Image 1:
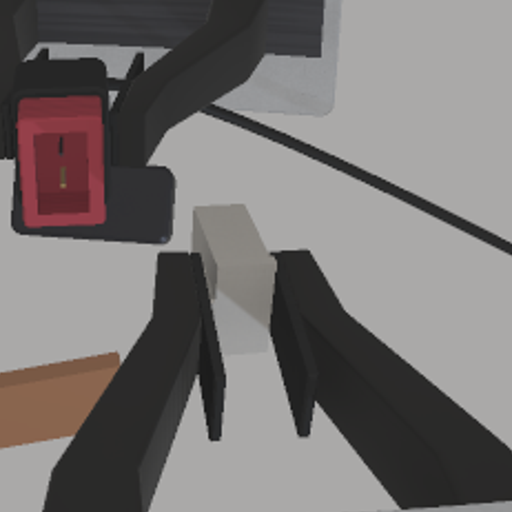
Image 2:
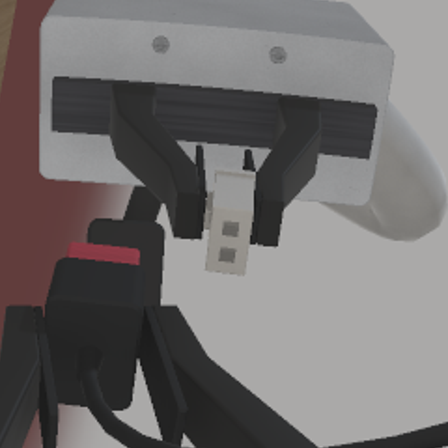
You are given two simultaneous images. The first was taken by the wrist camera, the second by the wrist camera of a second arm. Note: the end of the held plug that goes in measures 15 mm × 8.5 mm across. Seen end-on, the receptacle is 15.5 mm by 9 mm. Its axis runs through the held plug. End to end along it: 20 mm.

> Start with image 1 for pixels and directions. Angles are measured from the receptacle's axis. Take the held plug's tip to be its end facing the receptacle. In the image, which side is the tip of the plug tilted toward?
Left
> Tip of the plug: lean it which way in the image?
Right
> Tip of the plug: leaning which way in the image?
Left
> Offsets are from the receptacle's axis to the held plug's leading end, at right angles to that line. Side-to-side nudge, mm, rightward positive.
-24.2 mm
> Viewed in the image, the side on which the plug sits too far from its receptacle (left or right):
Right
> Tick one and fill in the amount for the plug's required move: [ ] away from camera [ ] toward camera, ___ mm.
Toward camera, 11.5 mm
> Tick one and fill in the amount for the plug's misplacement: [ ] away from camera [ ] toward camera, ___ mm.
Away from camera, 11.5 mm
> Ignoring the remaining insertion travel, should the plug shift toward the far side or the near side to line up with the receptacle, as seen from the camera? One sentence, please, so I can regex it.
It should shift toward the near side.
